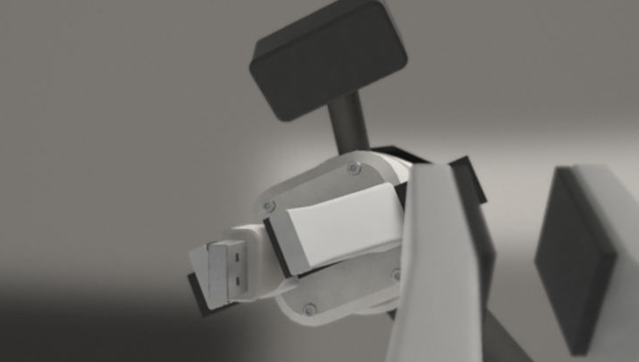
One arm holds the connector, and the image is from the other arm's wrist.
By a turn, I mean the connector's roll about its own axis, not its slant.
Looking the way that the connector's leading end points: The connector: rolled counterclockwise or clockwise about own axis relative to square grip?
counterclockwise

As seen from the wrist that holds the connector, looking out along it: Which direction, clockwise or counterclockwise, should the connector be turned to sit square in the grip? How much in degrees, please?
22.2° clockwise

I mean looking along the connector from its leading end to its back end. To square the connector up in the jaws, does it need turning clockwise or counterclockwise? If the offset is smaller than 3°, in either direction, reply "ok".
counterclockwise
